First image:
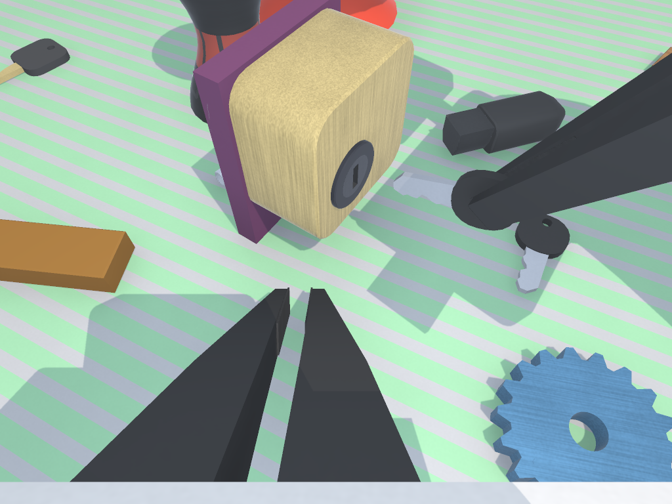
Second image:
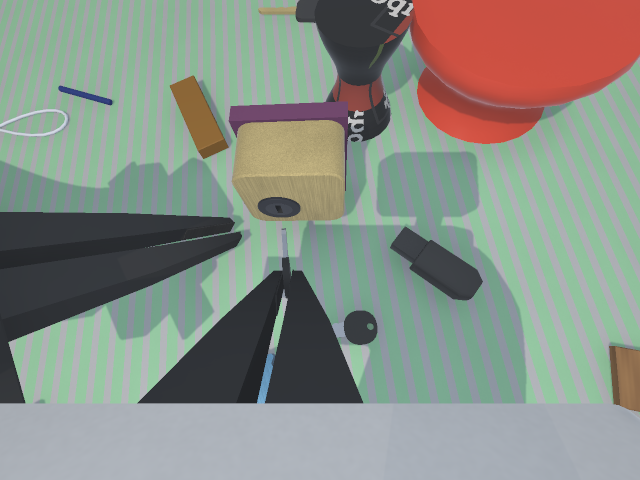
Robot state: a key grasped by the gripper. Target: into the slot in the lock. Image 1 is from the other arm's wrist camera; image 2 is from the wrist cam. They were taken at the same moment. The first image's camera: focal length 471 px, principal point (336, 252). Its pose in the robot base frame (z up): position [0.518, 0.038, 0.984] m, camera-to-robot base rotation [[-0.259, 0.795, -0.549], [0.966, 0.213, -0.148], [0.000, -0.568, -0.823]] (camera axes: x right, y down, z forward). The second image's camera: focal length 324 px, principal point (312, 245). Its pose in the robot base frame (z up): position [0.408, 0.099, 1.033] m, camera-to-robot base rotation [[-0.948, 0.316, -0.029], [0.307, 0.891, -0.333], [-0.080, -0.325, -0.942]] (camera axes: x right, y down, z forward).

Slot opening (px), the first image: (355, 176)
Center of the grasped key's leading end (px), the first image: (394, 183)
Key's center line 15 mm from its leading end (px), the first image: (441, 192)
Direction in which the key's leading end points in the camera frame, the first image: [-0.88, -0.24, 0.40]
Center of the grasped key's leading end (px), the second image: (283, 229)
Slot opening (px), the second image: (279, 209)
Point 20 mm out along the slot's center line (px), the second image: (276, 243)
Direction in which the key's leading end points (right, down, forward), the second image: [-0.11, -0.85, 0.51]
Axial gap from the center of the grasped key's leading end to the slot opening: 12.4 mm
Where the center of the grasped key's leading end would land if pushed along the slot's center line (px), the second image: (285, 208)
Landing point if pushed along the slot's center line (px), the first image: (361, 167)
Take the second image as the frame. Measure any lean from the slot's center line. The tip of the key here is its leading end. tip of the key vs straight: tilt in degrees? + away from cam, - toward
+13°
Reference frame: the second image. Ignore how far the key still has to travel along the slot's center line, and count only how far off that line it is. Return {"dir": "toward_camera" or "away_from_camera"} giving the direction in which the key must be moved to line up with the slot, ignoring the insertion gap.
{"dir": "away_from_camera"}
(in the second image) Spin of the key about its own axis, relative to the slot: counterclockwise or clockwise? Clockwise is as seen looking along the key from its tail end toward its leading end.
Clockwise
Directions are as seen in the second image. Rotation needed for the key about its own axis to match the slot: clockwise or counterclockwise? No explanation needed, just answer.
Counterclockwise
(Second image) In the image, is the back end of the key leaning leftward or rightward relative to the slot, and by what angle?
Rightward, 6°
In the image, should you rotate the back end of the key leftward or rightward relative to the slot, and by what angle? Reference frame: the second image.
Leftward, 6°
